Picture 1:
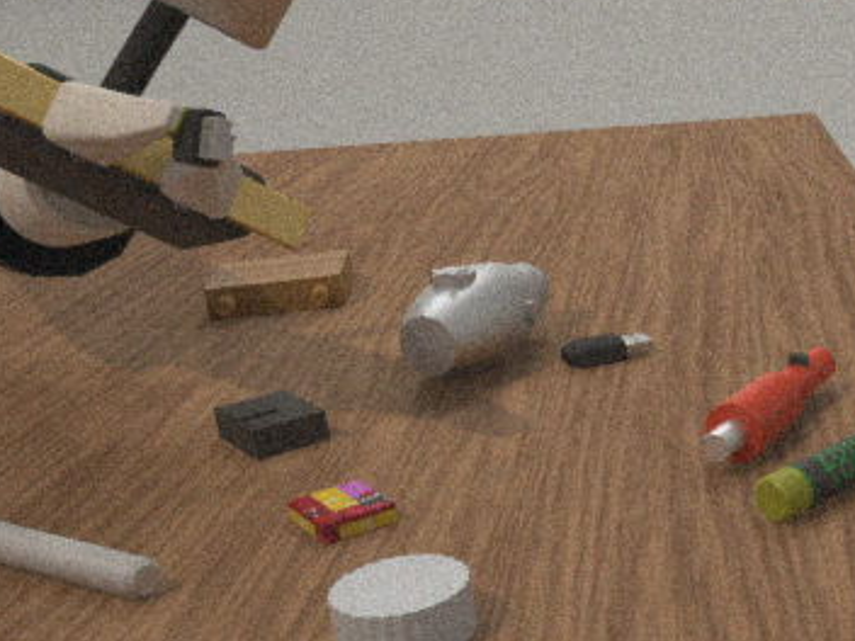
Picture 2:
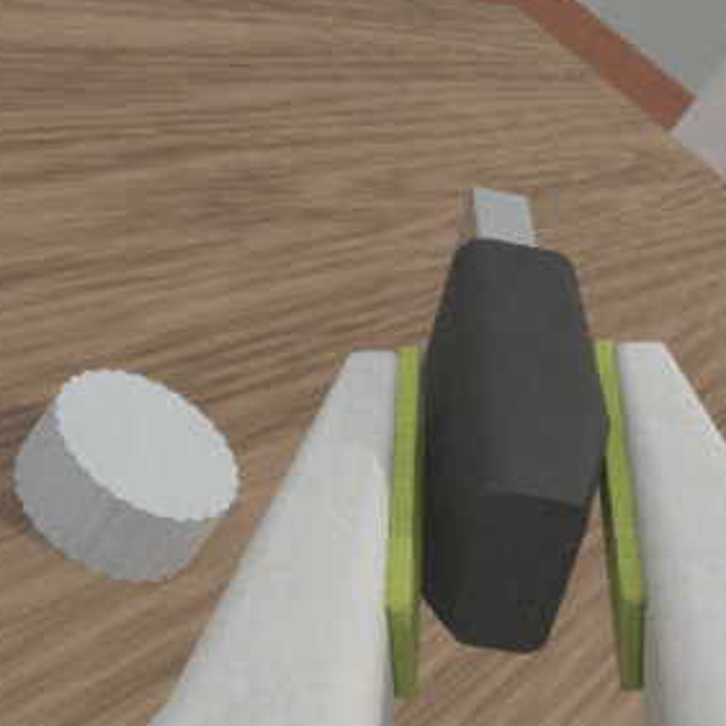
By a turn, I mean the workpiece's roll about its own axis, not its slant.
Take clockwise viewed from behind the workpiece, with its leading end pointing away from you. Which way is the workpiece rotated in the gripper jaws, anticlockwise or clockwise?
clockwise
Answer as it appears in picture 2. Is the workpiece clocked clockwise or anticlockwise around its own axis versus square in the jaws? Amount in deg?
clockwise, 16°
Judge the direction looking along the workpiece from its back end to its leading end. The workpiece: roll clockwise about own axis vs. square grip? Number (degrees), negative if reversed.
16
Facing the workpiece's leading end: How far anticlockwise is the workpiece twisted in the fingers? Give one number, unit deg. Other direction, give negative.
16
